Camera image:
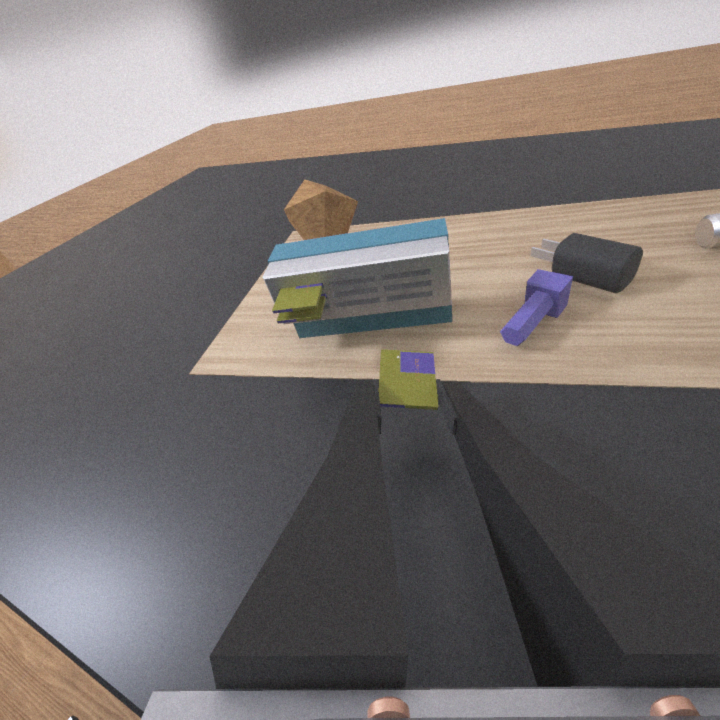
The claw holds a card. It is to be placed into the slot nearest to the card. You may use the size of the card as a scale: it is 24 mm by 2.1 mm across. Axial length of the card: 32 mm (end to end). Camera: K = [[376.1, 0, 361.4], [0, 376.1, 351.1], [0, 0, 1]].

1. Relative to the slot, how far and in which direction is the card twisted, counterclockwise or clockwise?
It's twisted 12° clockwise.
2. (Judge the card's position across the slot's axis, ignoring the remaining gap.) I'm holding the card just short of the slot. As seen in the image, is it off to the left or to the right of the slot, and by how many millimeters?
To the left, 1.7 mm
